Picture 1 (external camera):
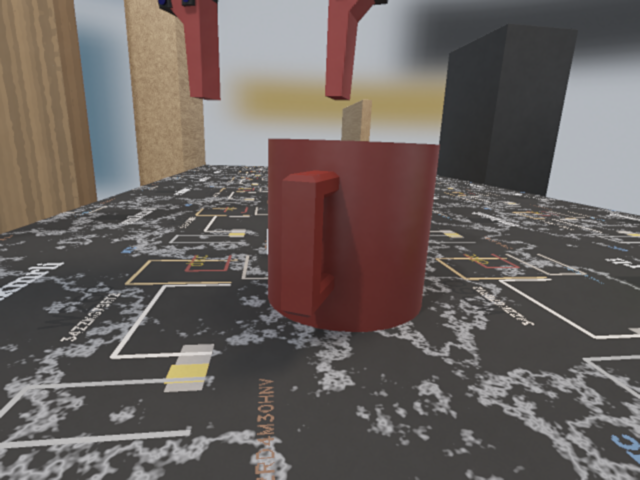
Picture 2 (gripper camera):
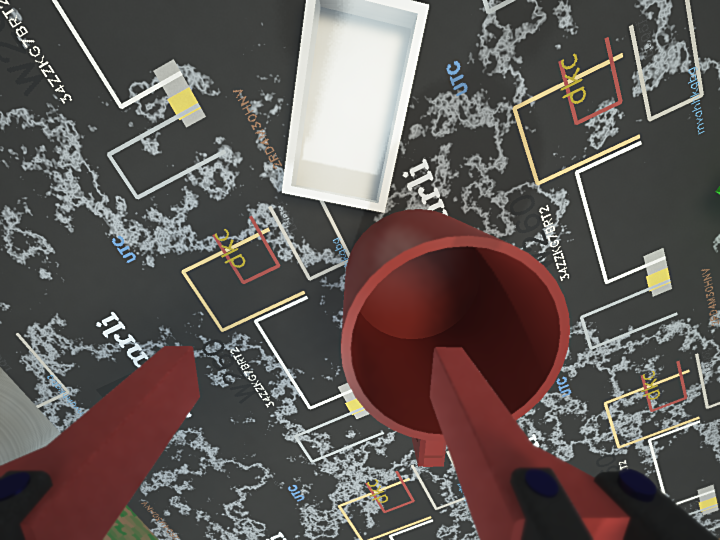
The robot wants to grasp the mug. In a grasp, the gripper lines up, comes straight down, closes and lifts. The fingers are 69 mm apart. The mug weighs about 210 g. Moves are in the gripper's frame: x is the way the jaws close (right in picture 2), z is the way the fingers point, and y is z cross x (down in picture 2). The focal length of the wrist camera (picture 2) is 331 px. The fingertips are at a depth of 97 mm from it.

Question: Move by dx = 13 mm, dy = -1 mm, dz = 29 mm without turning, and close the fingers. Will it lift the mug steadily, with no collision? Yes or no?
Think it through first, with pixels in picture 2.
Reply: Open fingertips: [265, 326] and [447, 327]
Their height above the table: 74 mm
Way in: clear.
The fingers overlap it by 8 mm from their tips.
Width at the pads: 5 mm
Once gripped, the pads press on it head-on.
Weight: about 210 g
Center of mass: [425, 310], 40 mm horizontally from the middle of where it's gripped
The pads can hold that.
Answer: Yes

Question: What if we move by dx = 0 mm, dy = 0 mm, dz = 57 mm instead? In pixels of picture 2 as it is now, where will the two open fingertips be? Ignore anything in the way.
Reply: [252, 299] and [403, 301]
